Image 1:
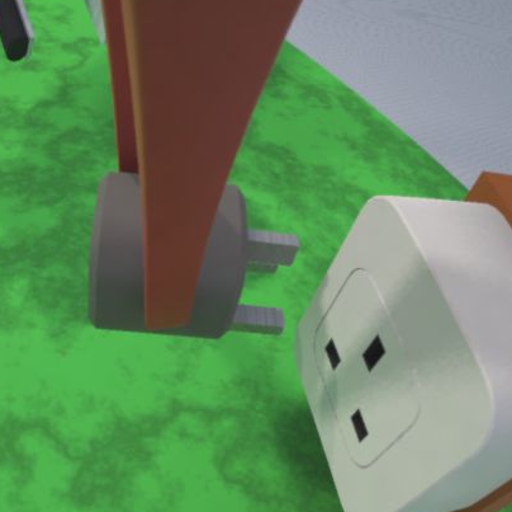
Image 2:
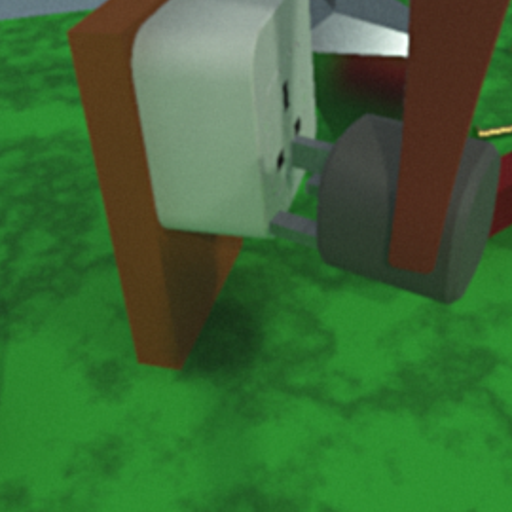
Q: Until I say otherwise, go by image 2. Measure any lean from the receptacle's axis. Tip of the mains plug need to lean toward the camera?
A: Yes
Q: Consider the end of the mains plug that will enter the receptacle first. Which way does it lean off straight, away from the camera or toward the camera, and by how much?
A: Away from the camera, 9°
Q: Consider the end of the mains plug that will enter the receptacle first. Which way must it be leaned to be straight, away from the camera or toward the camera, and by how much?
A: Toward the camera, 9°
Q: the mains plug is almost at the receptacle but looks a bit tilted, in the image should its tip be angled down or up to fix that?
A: its tip should be angled down.
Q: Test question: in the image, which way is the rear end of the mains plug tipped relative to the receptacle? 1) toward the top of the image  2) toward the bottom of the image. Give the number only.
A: 2
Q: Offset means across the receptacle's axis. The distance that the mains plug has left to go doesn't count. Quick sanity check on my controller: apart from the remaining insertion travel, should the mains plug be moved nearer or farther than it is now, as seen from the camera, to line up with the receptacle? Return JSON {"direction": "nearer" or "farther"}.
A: {"direction": "farther"}
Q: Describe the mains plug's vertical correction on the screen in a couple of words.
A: Move it up
